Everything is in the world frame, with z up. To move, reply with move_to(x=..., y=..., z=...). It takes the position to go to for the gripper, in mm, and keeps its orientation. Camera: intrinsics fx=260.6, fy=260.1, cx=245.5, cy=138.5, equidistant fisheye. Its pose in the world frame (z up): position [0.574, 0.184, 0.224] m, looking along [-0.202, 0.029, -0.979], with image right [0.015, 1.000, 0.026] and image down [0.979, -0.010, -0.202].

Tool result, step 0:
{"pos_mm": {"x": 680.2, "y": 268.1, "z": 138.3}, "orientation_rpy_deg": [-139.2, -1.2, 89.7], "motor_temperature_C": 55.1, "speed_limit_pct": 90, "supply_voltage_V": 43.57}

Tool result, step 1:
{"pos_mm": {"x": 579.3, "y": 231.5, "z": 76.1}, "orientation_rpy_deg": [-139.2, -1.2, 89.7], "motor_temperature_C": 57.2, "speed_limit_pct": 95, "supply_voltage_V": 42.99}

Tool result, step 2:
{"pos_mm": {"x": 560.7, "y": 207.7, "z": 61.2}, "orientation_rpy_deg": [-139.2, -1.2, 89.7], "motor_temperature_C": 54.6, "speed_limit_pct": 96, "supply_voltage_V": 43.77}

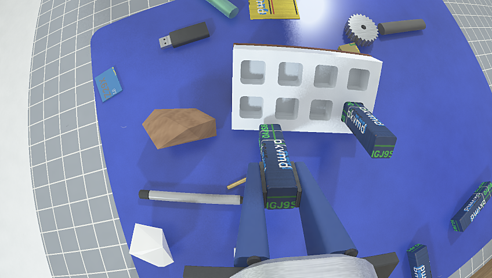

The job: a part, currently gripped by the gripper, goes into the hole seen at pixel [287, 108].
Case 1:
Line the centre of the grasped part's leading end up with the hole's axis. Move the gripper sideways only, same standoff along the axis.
move_to(x=547.4, y=221.6, z=72.6)
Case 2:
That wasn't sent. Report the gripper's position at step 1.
{"x": 579.3, "y": 231.5, "z": 76.1}
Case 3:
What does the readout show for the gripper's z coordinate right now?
61.2 mm
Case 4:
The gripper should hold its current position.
move_to(x=560.7, y=207.7, z=61.2)
